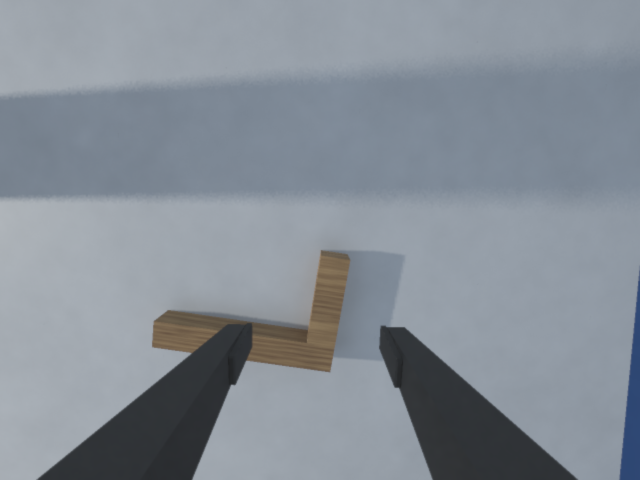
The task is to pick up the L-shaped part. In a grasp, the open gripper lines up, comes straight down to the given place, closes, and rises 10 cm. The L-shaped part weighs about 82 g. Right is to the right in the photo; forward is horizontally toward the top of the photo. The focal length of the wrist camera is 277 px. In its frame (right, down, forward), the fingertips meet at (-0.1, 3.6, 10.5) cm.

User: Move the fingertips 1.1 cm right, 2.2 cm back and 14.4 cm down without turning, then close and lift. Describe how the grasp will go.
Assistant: It's held firmly, and lifts cleanly.
